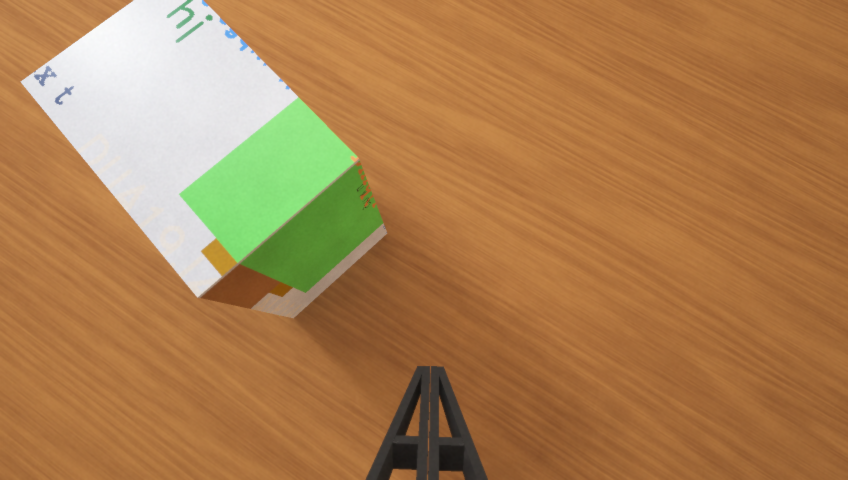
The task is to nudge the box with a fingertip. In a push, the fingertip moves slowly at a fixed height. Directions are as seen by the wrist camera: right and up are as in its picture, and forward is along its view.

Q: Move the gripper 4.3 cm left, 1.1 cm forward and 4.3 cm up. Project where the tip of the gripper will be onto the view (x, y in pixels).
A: (285, 219)

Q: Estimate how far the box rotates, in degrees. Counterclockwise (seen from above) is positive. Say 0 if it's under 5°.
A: 0
